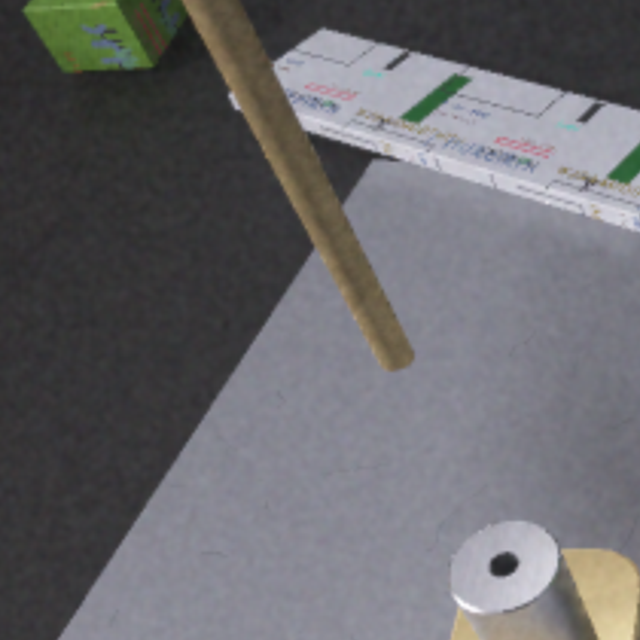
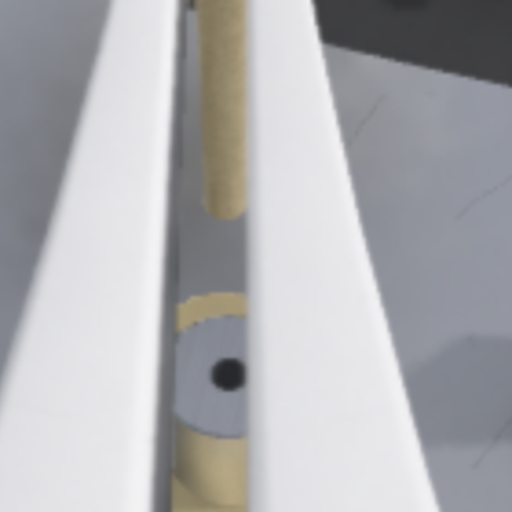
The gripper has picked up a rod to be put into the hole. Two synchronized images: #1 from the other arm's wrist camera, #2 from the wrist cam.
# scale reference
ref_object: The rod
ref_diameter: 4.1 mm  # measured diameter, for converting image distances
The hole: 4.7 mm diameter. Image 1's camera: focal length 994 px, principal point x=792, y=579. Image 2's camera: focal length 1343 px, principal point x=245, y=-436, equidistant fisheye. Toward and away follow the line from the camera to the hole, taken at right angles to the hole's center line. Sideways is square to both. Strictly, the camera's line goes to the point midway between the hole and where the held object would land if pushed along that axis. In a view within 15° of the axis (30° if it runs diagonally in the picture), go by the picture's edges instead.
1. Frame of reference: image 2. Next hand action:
It's lined up and straight, so guide it straight in.

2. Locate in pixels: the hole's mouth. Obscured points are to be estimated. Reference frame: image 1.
x=503, y=564

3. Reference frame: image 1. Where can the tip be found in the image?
x=397, y=358

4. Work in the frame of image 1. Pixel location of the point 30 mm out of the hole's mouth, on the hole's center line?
x=432, y=426

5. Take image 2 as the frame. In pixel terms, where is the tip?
x=225, y=202

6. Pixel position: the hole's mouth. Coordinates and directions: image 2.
x=229, y=374

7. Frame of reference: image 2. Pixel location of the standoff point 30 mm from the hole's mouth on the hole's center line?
x=226, y=259

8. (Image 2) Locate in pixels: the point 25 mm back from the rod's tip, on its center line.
x=221, y=46

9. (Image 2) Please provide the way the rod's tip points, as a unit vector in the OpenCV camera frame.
[0.00, 0.85, 0.52]

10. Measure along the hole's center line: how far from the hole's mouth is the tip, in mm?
41.5 mm

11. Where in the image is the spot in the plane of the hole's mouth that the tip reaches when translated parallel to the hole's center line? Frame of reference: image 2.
x=229, y=373

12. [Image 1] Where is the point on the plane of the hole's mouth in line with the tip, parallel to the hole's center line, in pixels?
x=504, y=565
